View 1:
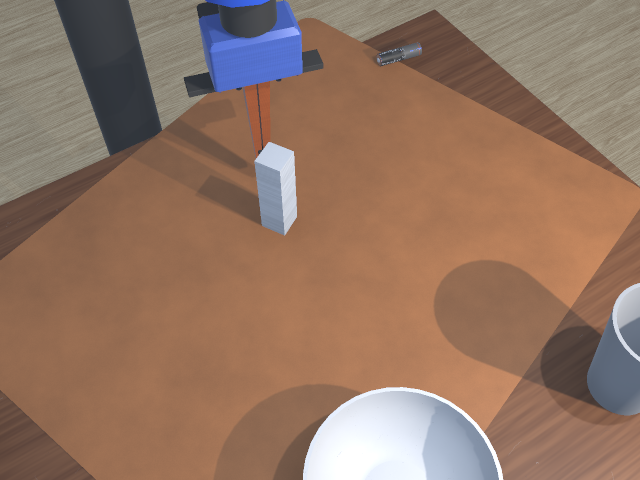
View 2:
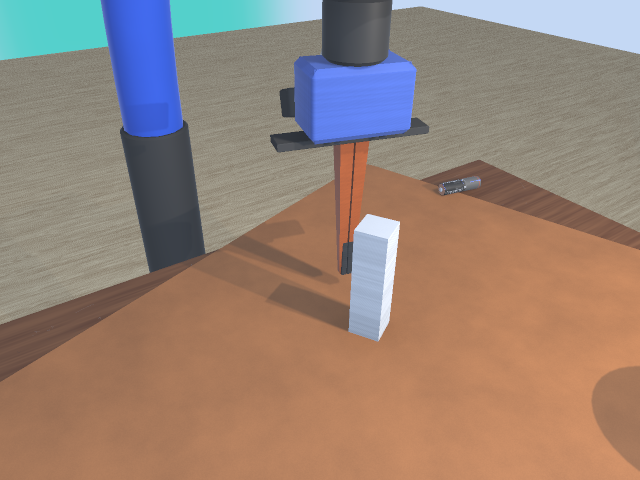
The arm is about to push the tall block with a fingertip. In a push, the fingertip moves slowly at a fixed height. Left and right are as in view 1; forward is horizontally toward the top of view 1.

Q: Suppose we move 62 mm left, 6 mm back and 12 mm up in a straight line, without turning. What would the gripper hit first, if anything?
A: Nothing
